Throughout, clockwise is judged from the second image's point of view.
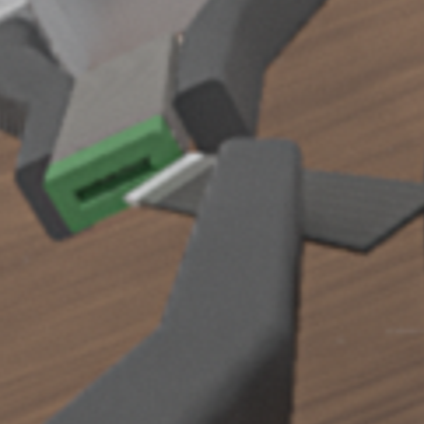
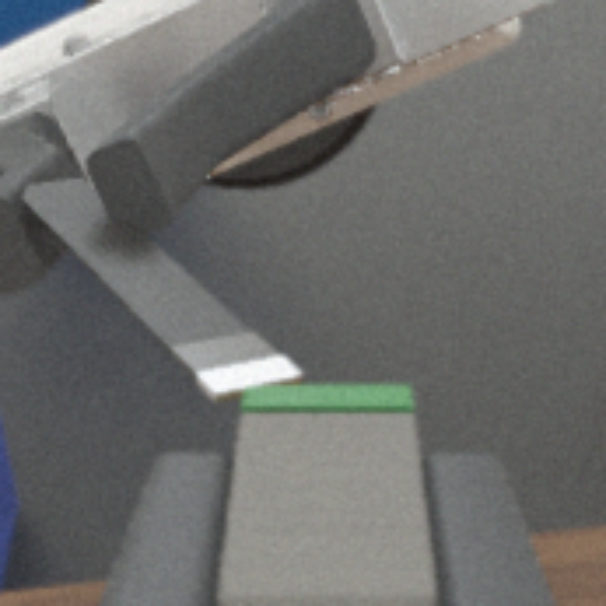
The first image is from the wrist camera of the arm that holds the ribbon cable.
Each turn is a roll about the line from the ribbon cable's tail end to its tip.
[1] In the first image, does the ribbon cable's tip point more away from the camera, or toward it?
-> away
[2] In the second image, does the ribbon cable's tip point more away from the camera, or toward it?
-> toward
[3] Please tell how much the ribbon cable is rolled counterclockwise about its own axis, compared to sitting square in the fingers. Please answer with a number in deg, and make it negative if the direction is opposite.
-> -31
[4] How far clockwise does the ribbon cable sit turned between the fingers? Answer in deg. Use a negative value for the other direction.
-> 31
